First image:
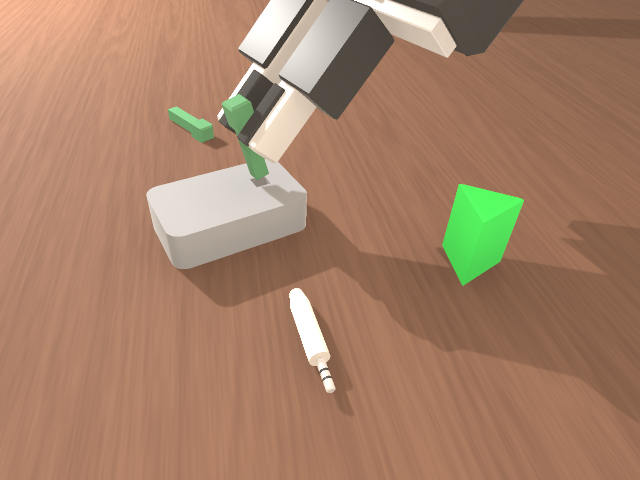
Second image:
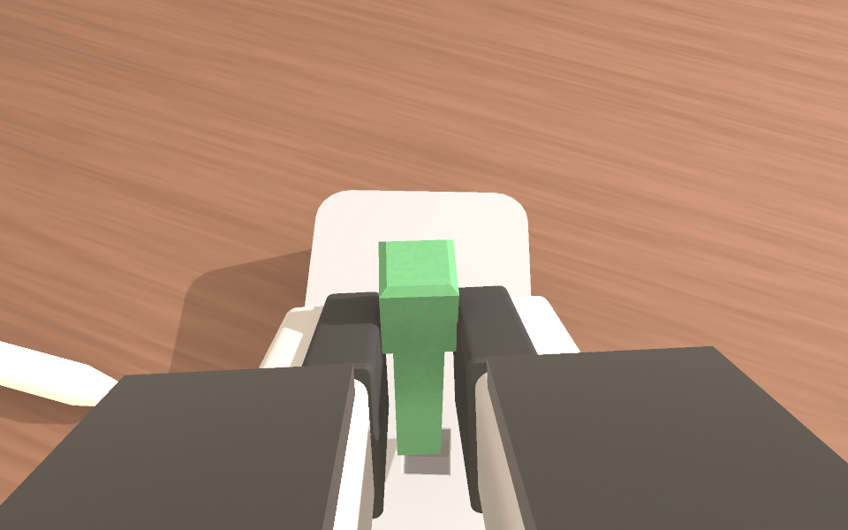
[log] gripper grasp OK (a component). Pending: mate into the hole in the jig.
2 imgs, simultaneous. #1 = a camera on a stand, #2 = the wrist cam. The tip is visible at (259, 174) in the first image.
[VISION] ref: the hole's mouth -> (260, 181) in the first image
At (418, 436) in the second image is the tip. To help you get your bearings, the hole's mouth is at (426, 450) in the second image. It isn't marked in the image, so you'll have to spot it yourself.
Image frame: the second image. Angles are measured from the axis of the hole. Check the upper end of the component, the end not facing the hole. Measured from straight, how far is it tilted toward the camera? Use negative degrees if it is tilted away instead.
-13.8°
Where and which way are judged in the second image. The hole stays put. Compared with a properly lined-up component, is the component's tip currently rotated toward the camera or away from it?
The tip is rotated 13.8° toward the camera.
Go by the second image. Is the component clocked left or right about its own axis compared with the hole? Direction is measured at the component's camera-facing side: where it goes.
Right
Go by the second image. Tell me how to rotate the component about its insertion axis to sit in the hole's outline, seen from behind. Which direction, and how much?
Clockwise, 4.6 degrees
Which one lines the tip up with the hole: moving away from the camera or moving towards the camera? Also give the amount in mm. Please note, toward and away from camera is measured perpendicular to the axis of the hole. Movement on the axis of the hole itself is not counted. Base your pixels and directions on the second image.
1 mm towards
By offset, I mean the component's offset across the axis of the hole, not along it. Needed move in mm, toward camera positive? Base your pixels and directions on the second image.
1 mm
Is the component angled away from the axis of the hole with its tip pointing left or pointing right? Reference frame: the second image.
Left
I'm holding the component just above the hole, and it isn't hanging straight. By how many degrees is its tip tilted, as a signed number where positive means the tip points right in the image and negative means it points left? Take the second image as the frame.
-1.7°
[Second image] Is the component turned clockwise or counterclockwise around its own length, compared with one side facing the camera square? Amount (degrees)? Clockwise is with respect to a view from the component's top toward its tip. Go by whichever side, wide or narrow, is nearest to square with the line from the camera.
2.1° counterclockwise
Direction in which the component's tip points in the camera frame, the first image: [0.18, 0.68, 0.71]
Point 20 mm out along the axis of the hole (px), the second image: (424, 412)
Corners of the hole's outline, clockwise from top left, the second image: (404, 427), (449, 428), (449, 474), (402, 473)
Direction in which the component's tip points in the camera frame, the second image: [0.00, 0.69, 0.72]
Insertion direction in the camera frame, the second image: [0.01, 0.50, 0.87]
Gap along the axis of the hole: 5 mm
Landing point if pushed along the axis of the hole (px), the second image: (418, 445)
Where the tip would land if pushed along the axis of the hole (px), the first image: (260, 182)
